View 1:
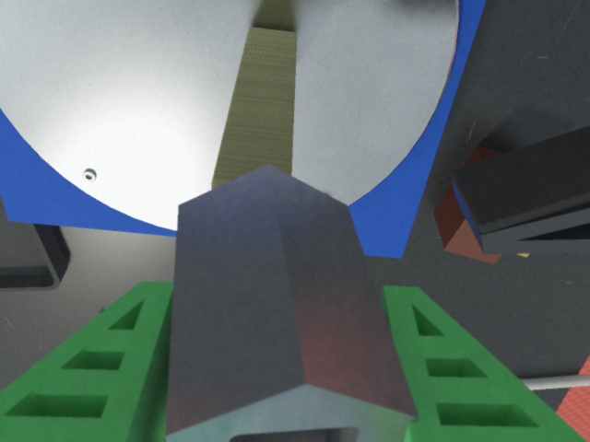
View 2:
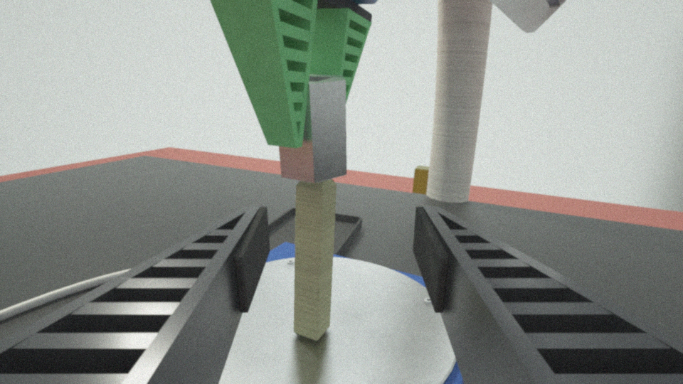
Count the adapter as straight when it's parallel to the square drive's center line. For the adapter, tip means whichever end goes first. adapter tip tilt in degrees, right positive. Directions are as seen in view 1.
-9

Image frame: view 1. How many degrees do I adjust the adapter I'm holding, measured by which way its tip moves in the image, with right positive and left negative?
9°

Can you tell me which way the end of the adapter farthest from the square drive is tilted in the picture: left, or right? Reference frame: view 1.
Right

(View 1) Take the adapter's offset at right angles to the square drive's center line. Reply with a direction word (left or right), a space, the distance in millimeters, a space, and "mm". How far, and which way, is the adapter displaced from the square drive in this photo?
right 2.4 mm

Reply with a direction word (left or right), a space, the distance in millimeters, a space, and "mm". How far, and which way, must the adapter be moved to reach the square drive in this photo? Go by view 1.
left 2.4 mm

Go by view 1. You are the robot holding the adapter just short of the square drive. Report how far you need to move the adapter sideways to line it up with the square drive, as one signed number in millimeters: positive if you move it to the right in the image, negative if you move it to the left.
-2.4 mm
